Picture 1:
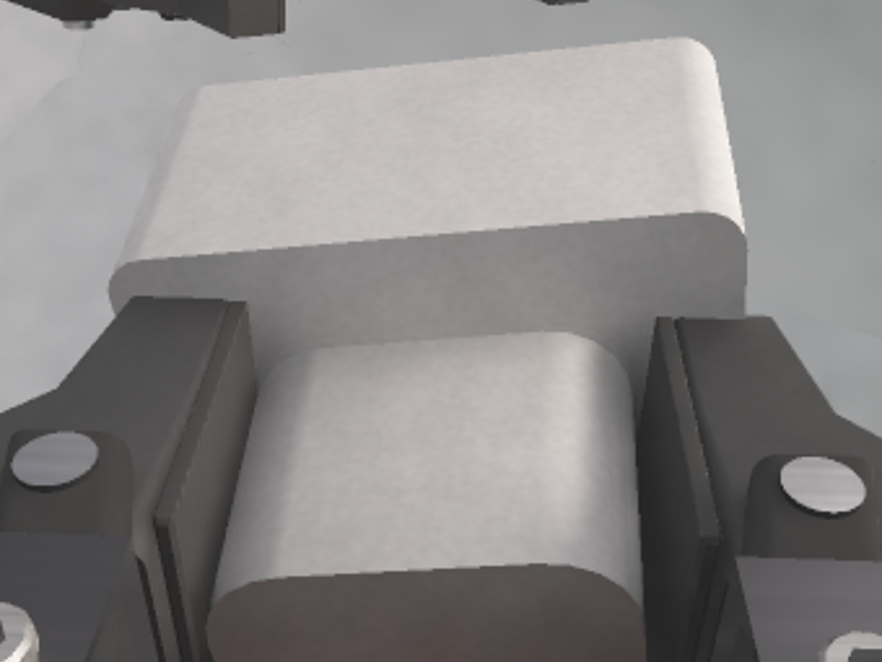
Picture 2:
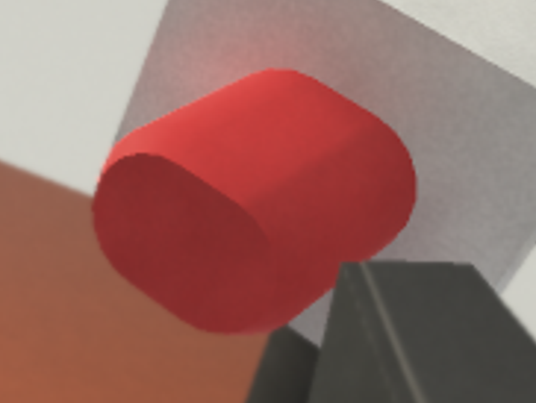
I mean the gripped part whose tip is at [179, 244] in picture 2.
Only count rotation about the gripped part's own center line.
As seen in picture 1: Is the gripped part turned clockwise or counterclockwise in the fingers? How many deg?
counterclockwise, 8°
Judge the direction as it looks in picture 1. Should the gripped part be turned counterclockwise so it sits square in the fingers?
no
